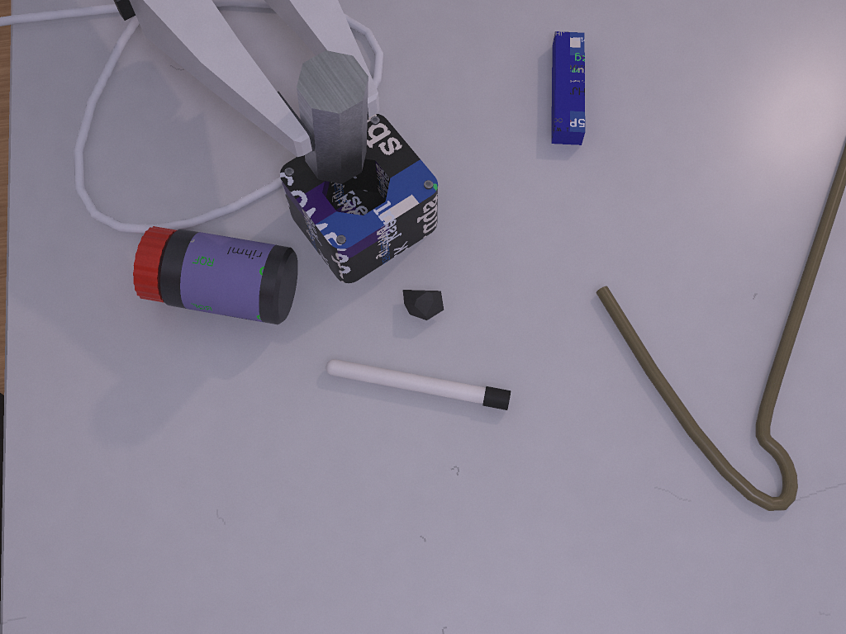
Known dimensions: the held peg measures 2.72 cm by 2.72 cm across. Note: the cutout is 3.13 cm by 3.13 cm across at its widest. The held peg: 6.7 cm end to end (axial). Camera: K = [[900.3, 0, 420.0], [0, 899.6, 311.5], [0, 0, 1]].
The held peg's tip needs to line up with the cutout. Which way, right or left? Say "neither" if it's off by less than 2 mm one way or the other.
Right
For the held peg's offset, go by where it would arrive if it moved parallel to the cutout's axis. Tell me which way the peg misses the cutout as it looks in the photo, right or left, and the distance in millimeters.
Left, 7.4 millimeters
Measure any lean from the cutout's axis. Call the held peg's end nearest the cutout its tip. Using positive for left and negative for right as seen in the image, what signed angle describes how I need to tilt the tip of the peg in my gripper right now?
-3.4°
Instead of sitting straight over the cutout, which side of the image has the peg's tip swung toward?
Left
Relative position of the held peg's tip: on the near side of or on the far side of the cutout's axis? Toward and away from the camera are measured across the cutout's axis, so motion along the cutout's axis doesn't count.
Far side
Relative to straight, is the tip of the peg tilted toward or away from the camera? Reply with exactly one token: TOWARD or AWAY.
AWAY
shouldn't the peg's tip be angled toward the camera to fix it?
yes
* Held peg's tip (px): [336, 156]
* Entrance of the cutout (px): [356, 185]
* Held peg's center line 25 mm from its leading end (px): [334, 130]
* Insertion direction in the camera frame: [0.01, 0.38, 0.92]
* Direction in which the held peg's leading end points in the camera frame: [-0.07, 0.29, 0.96]
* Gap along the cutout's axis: 14.9 mm
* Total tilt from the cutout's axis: 7.2°
